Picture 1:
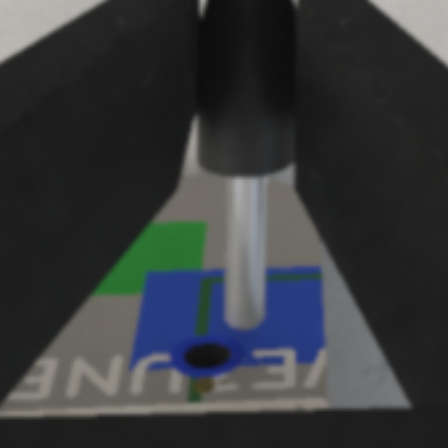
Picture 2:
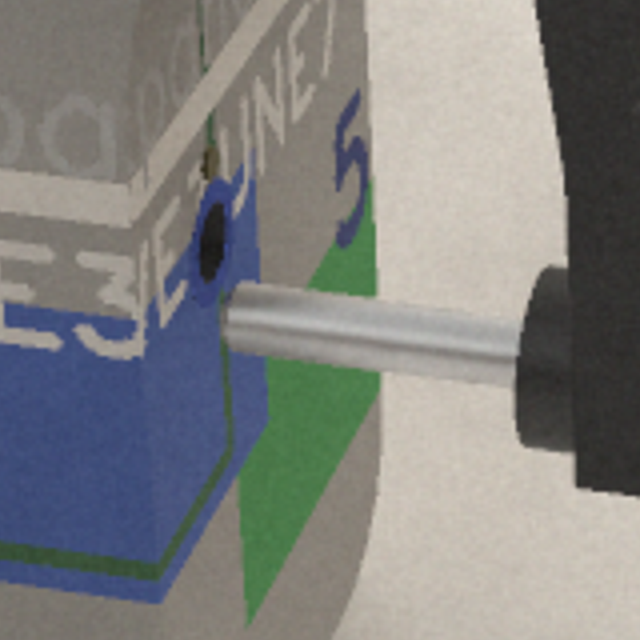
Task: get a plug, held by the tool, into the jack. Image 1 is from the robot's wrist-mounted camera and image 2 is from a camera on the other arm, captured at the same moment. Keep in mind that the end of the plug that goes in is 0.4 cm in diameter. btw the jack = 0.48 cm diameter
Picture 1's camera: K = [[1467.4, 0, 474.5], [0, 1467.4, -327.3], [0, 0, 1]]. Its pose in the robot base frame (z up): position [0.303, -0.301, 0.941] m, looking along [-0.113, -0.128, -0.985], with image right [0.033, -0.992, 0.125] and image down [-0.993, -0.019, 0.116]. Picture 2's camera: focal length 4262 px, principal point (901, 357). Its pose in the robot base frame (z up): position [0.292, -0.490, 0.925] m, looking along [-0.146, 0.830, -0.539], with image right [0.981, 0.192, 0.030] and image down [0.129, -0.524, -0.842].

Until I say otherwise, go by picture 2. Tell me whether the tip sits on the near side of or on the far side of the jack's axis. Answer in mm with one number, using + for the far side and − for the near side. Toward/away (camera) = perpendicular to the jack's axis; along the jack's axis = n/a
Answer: -1.7
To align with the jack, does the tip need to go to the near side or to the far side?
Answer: far side
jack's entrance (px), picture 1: (207, 355)
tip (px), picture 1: (244, 322)
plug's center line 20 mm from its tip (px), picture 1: (247, 136)
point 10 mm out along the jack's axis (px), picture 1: (208, 262)
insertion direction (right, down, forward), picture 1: [-0.03, 0.99, 0.11]
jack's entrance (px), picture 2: (212, 242)
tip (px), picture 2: (228, 315)
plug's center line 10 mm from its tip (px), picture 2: (400, 338)
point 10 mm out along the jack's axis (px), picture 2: (382, 264)
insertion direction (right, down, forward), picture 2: [-0.98, -0.13, 0.15]
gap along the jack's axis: 2.0 mm
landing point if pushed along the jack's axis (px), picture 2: (193, 310)
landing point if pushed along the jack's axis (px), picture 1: (244, 341)
